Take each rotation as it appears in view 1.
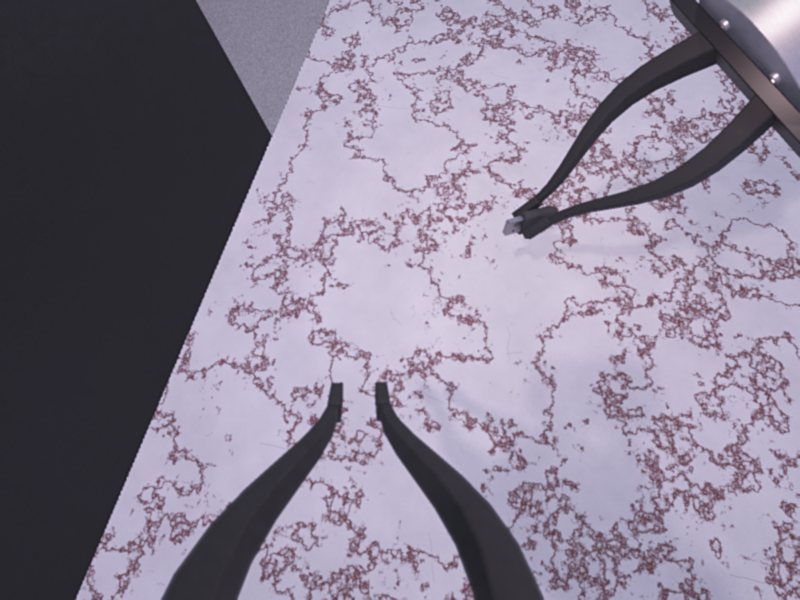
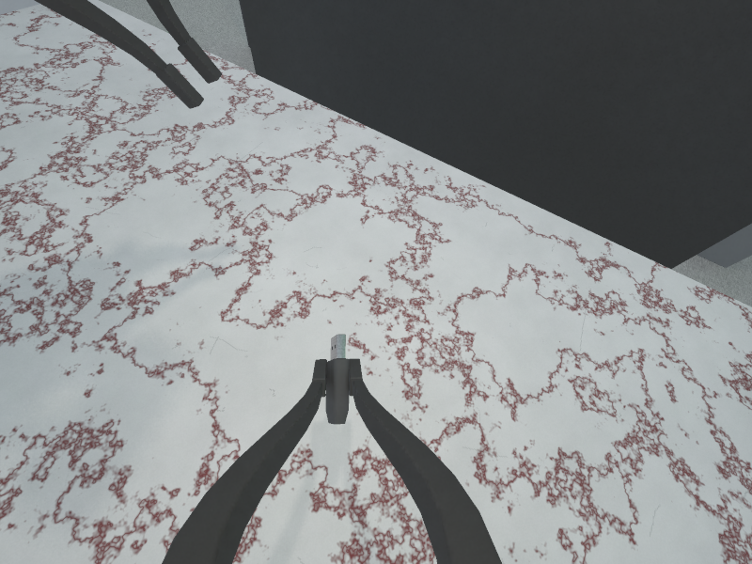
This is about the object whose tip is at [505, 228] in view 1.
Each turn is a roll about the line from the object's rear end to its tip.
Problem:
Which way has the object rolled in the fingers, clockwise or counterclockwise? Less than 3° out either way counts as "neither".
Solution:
Counterclockwise
